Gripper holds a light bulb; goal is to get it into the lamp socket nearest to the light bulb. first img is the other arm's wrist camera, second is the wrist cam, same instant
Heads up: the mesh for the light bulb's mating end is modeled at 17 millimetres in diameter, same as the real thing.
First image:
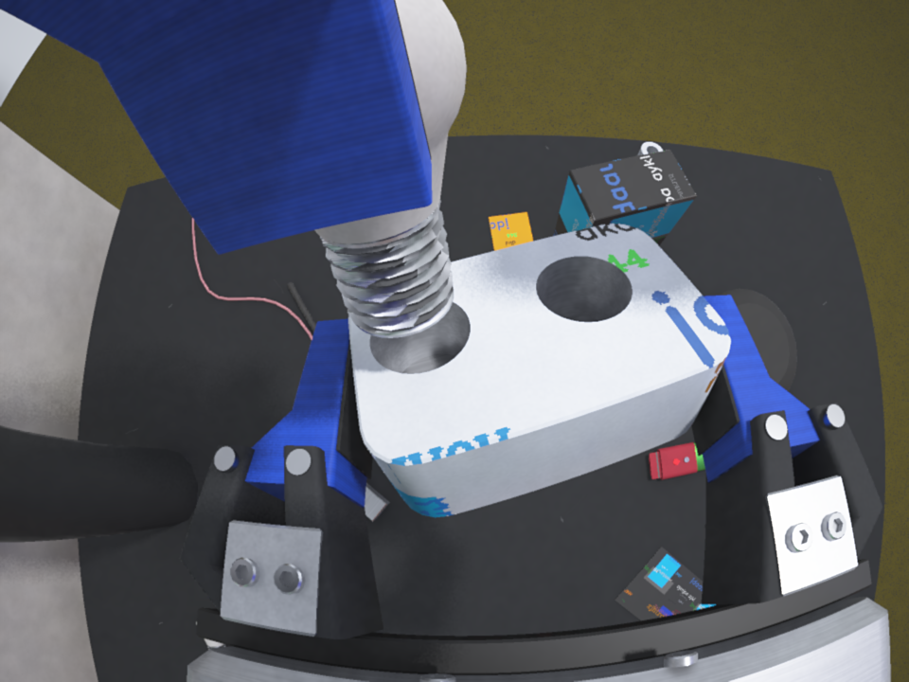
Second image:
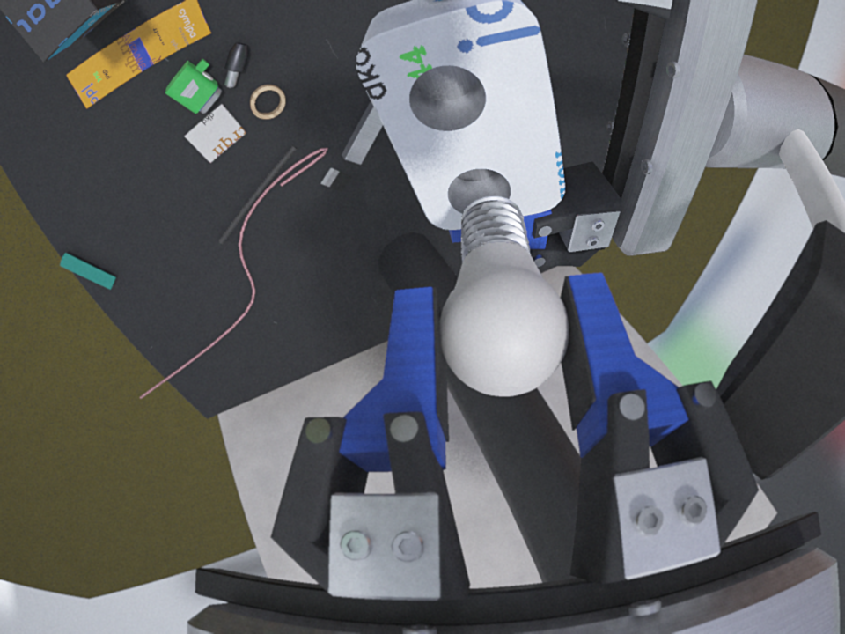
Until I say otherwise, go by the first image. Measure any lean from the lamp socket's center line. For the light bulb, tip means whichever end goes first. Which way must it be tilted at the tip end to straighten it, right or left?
right
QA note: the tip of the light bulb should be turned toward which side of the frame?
Right
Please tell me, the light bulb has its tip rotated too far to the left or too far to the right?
Too far to the left.
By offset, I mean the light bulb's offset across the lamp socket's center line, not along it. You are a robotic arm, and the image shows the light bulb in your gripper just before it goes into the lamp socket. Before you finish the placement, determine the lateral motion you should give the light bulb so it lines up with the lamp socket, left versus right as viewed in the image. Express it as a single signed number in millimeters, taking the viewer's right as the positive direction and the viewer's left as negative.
+1.1 mm
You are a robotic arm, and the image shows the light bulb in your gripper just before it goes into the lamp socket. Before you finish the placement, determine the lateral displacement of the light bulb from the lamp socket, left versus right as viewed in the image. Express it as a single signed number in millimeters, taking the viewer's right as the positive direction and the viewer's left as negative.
-1.1 mm
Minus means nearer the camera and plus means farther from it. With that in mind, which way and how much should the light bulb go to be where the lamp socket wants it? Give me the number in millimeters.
+2.2 mm
